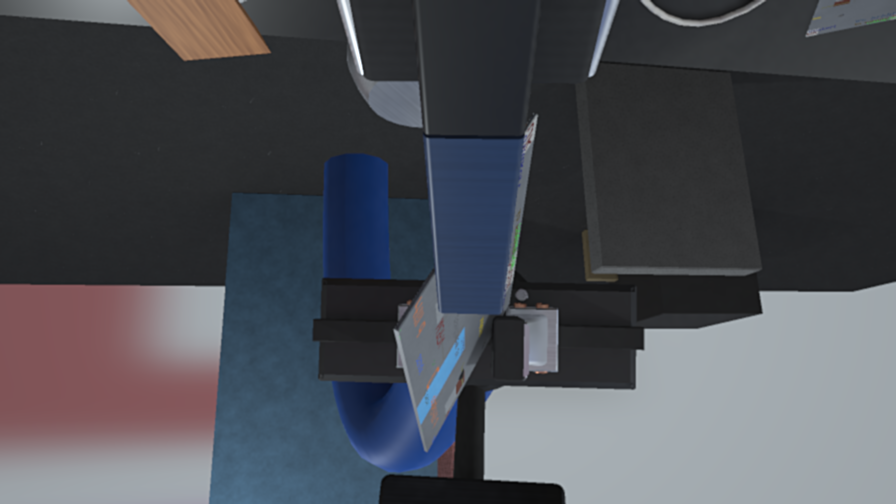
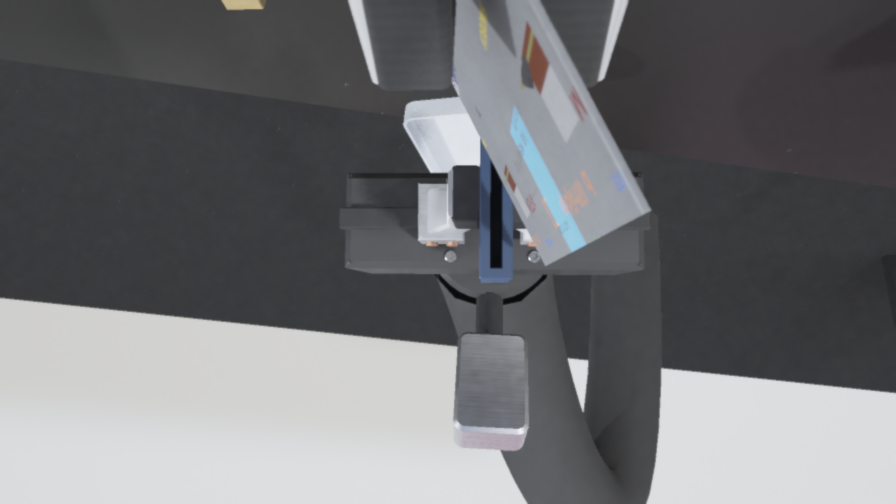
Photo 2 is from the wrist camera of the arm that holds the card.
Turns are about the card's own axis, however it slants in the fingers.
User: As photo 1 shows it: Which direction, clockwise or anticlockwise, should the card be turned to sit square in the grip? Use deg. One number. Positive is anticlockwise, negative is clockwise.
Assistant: 26.7
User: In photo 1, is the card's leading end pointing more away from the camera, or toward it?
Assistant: Toward
